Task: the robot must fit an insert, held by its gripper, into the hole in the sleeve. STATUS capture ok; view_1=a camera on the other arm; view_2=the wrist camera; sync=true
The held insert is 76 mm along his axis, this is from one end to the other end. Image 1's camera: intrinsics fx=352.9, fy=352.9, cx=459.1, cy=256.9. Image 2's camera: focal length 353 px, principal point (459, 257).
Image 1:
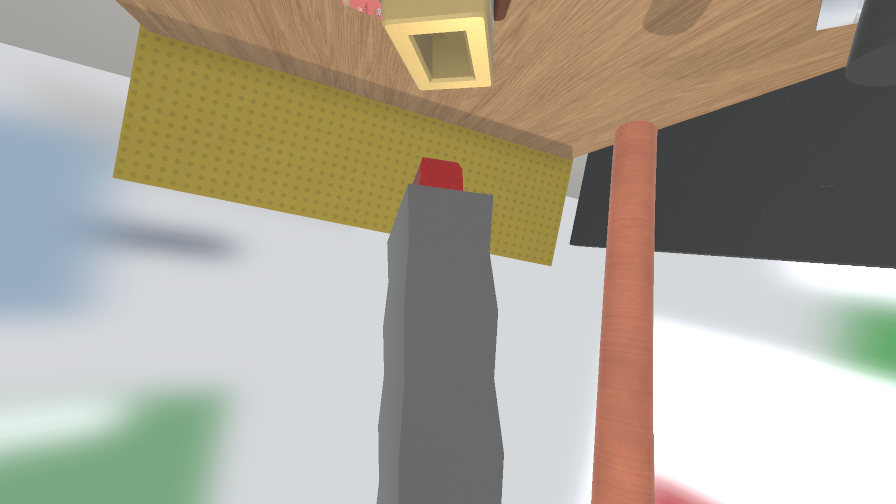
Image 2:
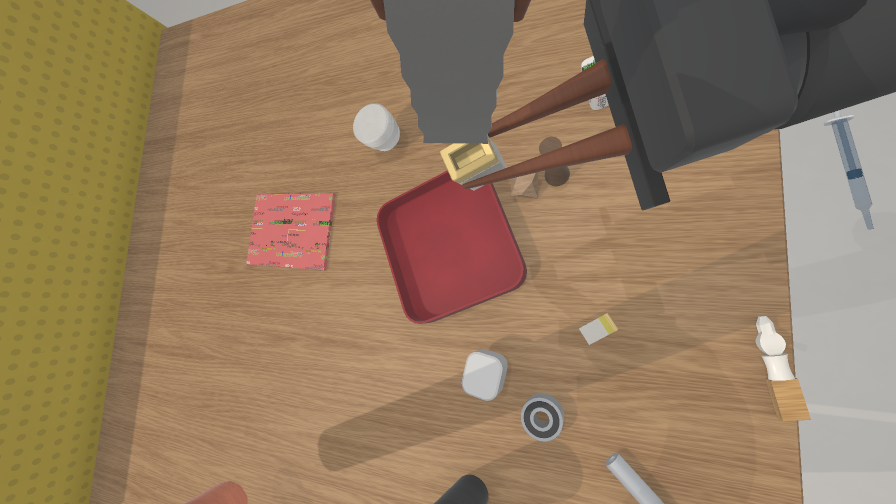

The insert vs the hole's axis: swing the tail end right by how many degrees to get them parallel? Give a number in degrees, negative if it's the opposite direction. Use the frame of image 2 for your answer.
-16.6

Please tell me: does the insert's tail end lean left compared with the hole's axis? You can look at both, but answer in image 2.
no

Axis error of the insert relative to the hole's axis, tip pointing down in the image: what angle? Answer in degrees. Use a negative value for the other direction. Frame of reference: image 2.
4.1

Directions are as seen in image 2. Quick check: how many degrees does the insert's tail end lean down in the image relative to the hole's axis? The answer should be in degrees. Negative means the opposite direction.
-4.1

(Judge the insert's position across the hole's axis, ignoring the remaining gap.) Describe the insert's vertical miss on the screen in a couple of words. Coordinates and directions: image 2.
Too far up

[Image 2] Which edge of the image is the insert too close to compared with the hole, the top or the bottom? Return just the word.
top

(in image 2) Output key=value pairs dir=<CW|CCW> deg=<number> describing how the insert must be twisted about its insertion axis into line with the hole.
dir=CCW deg=25.4
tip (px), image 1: (432, 177)
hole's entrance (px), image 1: (445, 60)
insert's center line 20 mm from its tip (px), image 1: (430, 300)
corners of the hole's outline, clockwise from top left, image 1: (412, 37), (462, 33), (472, 79), (432, 81)
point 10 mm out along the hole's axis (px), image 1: (445, 120)
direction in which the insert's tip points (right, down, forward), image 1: [-0.01, -0.96, 0.28]
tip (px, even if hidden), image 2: (456, 135)
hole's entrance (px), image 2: (466, 154)
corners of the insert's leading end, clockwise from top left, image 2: (441, 128), (470, 128), (470, 142), (441, 142)
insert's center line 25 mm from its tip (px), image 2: (454, 106)
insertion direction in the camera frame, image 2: [0.29, -0.06, 0.95]
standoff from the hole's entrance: 19.9 mm
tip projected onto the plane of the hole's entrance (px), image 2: (470, 148)
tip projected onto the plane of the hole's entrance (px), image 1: (432, 52)

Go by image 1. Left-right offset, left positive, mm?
2.1 mm

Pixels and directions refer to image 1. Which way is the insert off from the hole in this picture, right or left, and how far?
Left, 2.1 mm
